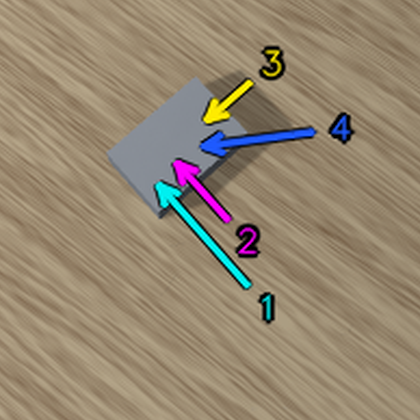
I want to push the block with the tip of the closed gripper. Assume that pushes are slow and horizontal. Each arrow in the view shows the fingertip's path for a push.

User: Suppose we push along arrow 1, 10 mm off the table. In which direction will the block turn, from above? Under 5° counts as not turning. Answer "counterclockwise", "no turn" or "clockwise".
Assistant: clockwise
